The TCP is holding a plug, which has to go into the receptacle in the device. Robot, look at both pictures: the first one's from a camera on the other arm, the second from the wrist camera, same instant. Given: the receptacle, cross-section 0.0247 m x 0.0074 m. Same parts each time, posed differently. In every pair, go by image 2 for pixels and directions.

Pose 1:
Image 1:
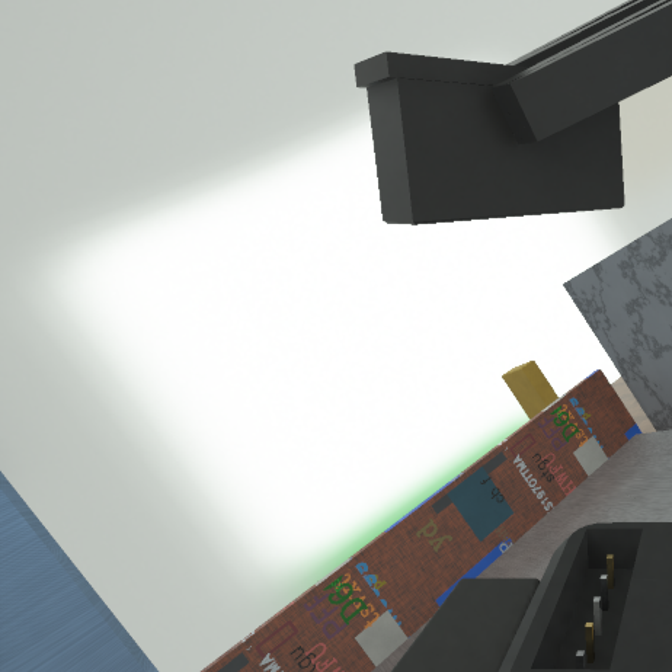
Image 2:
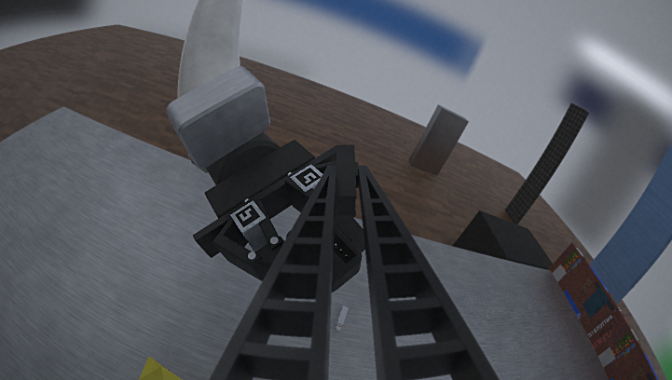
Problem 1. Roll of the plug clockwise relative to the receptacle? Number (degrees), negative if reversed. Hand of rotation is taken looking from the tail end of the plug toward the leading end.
41
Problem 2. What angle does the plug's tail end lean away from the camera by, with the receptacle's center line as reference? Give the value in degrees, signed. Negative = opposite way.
2
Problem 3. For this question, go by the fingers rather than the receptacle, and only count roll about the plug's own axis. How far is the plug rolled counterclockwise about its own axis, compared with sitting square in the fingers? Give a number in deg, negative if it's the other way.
0
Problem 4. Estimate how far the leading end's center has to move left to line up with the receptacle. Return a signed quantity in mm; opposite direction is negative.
5
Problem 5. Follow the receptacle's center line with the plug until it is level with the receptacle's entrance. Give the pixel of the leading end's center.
[345, 236]

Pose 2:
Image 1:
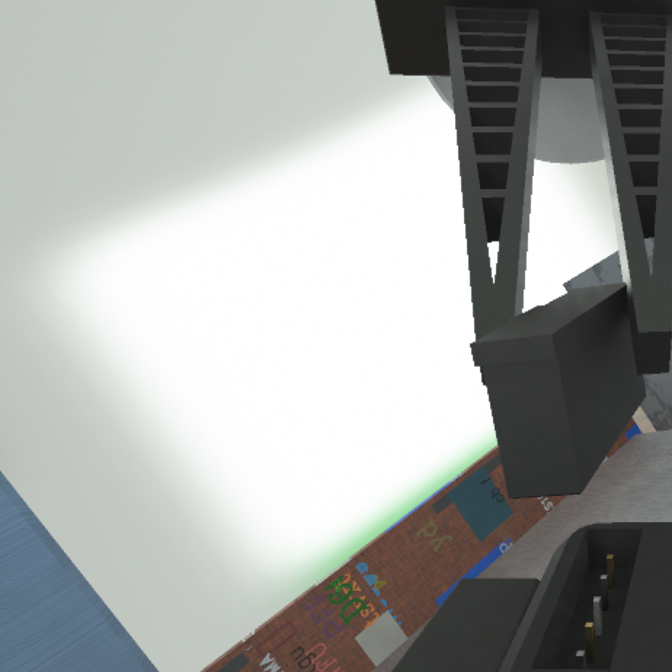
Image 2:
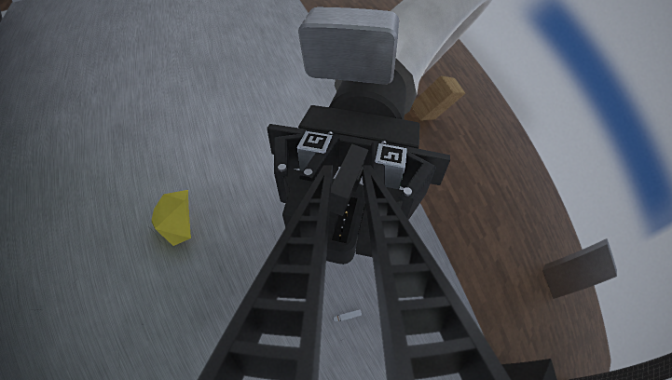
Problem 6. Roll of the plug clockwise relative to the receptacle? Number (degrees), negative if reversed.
6
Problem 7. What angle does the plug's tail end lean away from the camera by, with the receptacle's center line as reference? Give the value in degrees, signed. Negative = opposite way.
-1
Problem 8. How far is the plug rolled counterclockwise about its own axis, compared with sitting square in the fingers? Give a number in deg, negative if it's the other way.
-20
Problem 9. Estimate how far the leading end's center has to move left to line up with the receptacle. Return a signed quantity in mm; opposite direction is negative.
0
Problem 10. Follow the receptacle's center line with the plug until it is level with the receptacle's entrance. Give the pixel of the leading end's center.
[344, 212]

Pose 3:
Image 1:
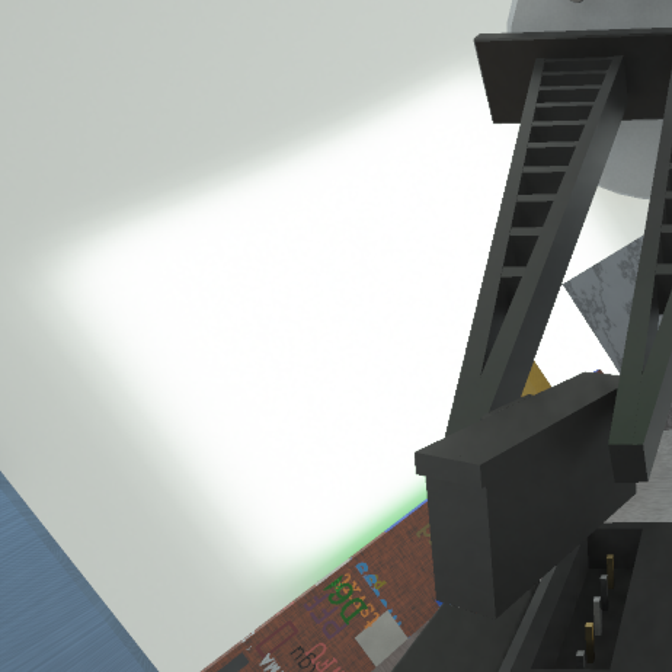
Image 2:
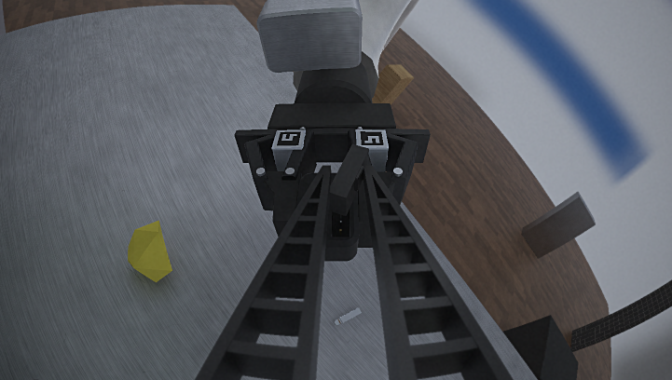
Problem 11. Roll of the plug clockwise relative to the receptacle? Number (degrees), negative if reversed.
22
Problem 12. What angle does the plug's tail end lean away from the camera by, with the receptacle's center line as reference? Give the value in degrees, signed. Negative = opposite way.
0
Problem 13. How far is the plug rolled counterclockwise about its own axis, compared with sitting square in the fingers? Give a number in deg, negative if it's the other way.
-22
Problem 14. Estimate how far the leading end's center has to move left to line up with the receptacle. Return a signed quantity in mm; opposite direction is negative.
3
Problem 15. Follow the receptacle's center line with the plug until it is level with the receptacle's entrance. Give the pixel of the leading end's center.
[348, 201]
